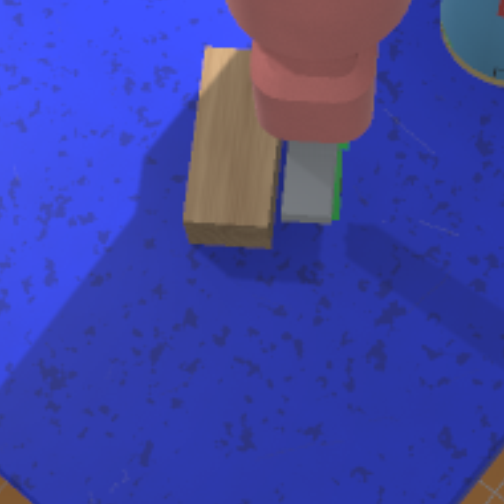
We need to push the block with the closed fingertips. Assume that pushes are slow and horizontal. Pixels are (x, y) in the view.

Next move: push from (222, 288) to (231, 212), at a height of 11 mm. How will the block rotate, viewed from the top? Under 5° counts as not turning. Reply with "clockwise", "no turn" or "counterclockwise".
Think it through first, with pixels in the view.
In the view, it goes mostly up.
The center of mass is at (238, 147).
The push's line passes through the center of mass.
Pushing up, through the center of mass, slides it with almost no turn.
Answer: no turn
